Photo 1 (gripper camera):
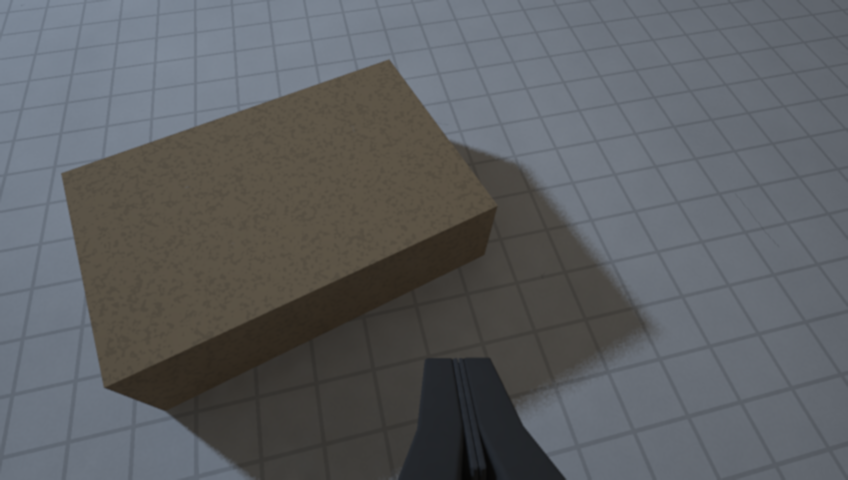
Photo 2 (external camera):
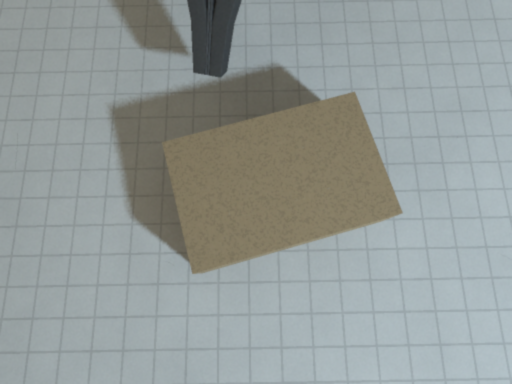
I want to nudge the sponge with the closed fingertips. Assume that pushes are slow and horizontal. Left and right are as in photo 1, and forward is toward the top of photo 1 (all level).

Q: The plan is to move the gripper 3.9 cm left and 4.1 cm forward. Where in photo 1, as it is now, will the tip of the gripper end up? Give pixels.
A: (314, 238)

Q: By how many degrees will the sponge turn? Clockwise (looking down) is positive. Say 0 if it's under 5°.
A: 0
